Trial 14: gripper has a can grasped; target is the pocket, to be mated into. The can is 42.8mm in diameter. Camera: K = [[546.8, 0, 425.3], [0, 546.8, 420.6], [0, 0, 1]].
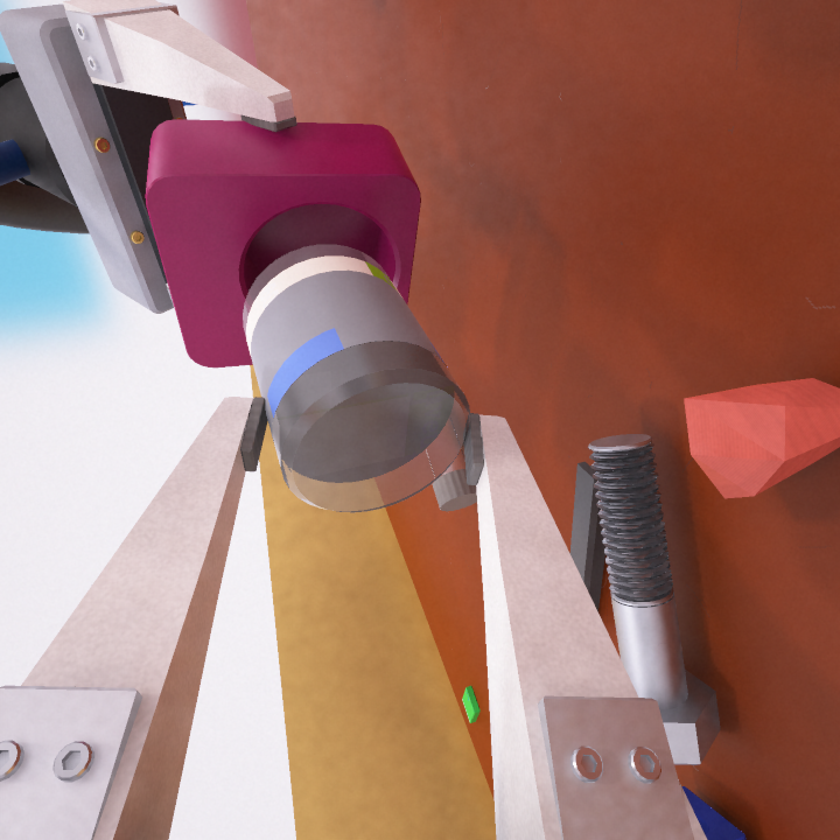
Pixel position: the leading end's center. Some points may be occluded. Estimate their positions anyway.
(321, 312)
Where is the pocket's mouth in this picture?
(323, 277)
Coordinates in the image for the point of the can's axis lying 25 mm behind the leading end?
(344, 366)
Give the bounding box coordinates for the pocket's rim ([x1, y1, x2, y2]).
[243, 207, 396, 334]
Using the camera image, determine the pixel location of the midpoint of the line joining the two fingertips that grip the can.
(368, 415)
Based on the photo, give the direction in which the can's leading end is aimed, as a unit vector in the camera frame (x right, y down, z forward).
[-0.36, -0.67, 0.65]
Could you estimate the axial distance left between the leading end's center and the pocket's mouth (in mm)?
16.5 mm
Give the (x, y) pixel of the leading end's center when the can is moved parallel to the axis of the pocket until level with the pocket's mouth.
(313, 277)
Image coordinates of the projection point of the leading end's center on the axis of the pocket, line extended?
(331, 312)
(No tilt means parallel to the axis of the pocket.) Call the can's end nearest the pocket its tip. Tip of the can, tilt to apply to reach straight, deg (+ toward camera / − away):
5°
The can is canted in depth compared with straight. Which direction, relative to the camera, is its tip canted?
Away from the camera
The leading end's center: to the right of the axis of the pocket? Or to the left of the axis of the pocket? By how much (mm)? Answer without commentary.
left, 2.9 mm
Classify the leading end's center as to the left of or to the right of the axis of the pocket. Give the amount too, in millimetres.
left, 2.9 mm
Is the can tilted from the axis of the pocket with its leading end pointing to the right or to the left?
left
